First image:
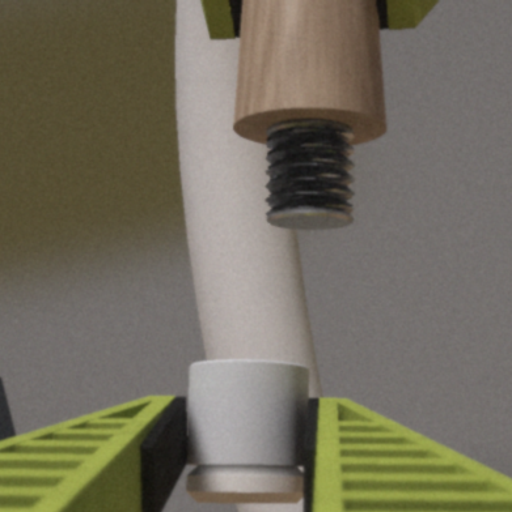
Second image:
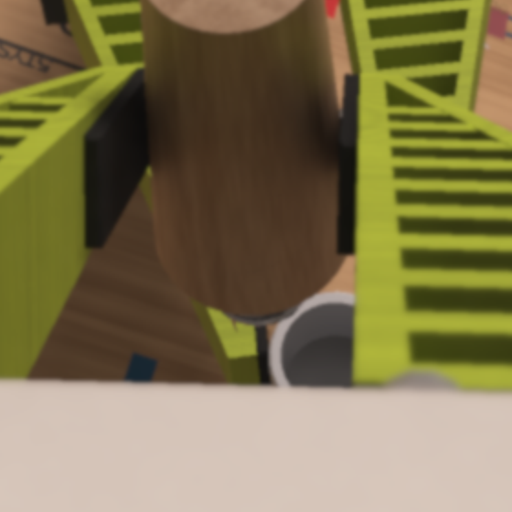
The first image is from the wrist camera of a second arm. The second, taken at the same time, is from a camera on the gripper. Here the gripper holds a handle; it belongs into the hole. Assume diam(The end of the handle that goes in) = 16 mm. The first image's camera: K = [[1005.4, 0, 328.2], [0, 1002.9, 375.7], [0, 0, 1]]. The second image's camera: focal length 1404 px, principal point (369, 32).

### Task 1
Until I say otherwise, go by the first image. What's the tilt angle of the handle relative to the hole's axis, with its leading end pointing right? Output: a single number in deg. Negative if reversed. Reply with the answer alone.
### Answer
1
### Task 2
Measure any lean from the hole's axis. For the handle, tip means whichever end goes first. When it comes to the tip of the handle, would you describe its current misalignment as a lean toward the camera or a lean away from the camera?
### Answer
Away
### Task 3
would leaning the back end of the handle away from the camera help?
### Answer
yes
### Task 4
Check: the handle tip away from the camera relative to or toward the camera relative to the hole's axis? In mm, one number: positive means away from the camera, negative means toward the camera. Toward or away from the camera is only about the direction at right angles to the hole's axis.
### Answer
-5
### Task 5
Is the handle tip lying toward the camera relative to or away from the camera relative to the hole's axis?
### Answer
toward
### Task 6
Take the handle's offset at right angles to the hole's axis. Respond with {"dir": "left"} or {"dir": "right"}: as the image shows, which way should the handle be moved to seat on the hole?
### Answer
{"dir": "left"}
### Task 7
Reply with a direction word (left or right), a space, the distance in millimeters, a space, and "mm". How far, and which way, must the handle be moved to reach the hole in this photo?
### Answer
left 10 mm
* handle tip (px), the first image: (310, 223)
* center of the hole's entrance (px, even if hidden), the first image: (249, 366)
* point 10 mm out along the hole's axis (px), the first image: (250, 311)
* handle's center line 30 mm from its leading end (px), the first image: (310, 53)
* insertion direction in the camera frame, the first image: [-0.01, 0.99, -0.11]
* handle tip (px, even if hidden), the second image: (259, 278)
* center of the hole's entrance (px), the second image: (334, 354)
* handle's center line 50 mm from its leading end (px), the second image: (241, 85)
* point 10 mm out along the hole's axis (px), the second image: (334, 333)
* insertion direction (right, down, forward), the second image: [-0.02, 0.51, 0.86]
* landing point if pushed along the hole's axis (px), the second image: (267, 334)
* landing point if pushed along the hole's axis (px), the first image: (308, 364)
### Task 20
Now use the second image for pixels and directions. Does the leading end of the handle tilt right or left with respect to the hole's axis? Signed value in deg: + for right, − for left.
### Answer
0
